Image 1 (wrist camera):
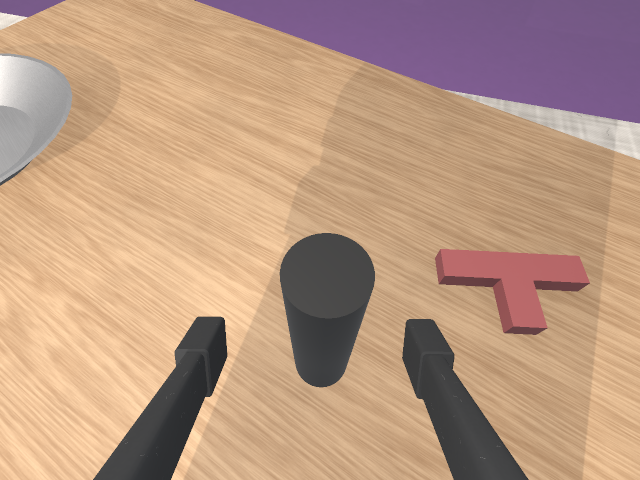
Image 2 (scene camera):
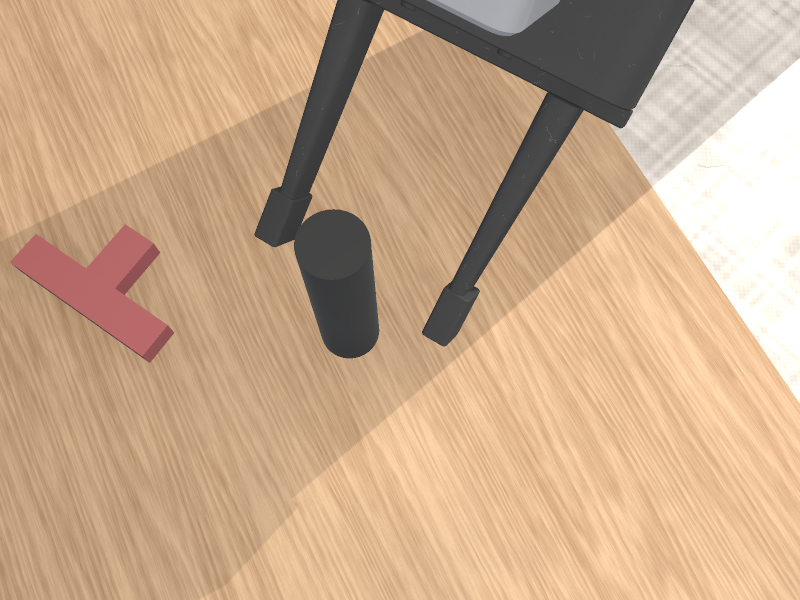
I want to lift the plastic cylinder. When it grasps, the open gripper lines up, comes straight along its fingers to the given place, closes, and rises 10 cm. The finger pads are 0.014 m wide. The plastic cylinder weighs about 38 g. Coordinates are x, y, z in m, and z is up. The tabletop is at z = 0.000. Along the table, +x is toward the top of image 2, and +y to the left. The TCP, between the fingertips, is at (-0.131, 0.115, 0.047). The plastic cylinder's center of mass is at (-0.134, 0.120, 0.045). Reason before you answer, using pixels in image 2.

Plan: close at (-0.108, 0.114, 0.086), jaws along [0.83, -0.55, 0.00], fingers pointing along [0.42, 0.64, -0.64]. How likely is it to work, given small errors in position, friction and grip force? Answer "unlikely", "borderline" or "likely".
Open fingertips: (298, 248) and (404, 110)
Their height above the table: 0.086 m
Way in: a finger hits the plastic cylinder at (332, 280).
Answer: unlikely
